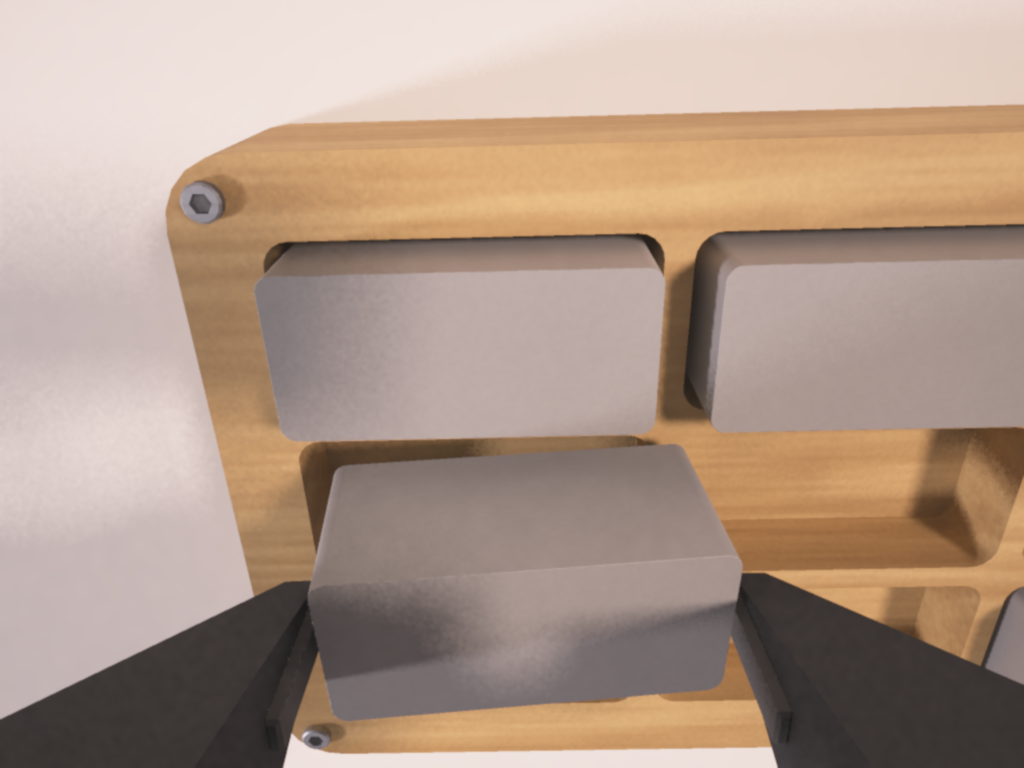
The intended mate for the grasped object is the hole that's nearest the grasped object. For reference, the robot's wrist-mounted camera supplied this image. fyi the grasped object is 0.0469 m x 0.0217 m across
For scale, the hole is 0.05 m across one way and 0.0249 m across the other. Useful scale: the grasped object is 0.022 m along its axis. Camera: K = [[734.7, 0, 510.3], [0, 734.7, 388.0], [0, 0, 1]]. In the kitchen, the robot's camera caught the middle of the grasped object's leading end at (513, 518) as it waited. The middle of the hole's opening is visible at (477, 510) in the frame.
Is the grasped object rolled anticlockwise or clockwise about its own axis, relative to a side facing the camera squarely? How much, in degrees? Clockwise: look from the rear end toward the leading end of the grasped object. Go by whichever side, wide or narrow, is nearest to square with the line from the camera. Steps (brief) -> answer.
Across its leading end, its midline runs from (343, 530) to (679, 506)
Square to the camera, that would run from (345, 541) to (680, 496)
So it's rolled about 5° clockwise
Answer: 5° clockwise

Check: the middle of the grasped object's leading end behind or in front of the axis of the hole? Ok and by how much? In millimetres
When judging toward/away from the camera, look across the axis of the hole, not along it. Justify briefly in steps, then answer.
Leading end at (513, 518), hole at (477, 510)
Gap along the axis ≈ 5.7 mm
Pushed straight in, it lands at (513, 494)
Its miss has a component of 17.1 px toward the viewer
Scale that way ≈ 5.6 px/mm
Offset = 17.1 / 5.6 = 3.1 mm
Answer: 3.1 mm in front

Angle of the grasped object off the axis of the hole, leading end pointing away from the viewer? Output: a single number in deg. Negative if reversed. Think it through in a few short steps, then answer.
If it were straight, the grasped object would be seen about 37° from end-on
It's seen about 40° from end-on
Its rear end leans 40 - 37 = 3° away from the viewer, so its leading end points toward the viewer
Answer: -3

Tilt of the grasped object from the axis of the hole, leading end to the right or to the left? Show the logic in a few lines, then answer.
Leading end at (513, 518)
20 mm back along its center line: (528, 630)
If it were straight, that would be at (513, 625)
The difference has a component of 14.6 px to the right
At about 8.69 px/mm, that's 14.6 / 8.69 = 1.7 mm
Its rear end leans asin(1.7 / 20) = 5° that way, so its leading end points to the left
Answer: Left

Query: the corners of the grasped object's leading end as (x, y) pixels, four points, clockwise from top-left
(331, 465), (686, 442), (672, 564), (353, 589)

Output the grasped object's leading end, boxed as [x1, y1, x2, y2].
[331, 442, 686, 589]

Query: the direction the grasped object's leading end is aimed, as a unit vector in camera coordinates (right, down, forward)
[-0.08, -0.49, 0.87]

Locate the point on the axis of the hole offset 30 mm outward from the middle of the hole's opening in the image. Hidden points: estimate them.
(466, 672)
